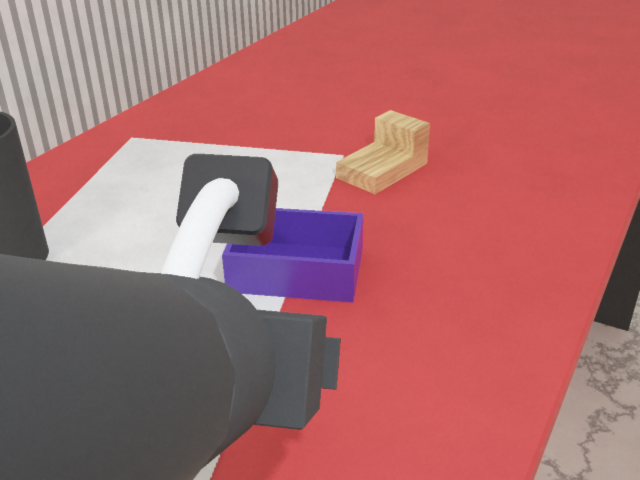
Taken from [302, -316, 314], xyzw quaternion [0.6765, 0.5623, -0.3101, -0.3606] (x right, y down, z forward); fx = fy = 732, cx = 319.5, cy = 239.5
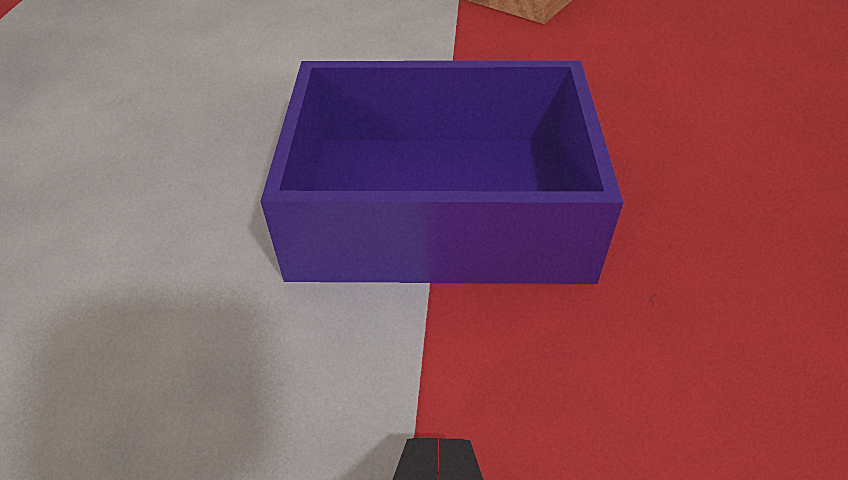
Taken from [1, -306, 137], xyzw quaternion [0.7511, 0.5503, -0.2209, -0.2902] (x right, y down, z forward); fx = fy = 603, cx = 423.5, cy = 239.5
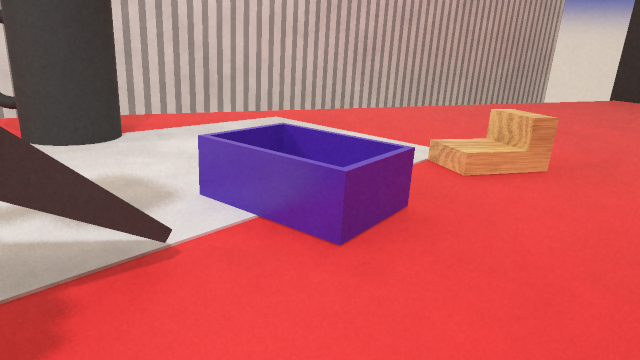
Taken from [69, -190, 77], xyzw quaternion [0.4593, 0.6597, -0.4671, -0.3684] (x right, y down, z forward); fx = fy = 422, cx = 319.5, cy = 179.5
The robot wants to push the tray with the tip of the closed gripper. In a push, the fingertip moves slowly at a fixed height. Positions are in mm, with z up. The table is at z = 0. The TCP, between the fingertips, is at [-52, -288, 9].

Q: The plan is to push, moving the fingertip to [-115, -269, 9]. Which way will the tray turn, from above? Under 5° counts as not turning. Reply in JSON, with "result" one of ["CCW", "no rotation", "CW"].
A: {"result": "no rotation"}

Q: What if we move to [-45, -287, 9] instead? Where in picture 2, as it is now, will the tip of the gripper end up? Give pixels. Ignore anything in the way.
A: [450, 479]

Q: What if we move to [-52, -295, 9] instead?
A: [407, 456]
